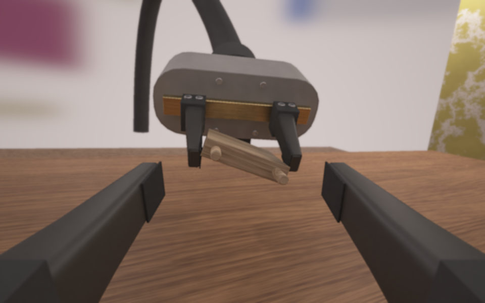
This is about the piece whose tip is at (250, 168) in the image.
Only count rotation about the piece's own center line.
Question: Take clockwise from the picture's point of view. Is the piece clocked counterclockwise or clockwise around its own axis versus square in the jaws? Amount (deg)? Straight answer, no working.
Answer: 17.0° clockwise

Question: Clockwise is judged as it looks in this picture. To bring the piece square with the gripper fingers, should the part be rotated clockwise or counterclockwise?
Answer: Counterclockwise

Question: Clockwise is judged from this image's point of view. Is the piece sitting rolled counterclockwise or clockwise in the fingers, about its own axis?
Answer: Clockwise
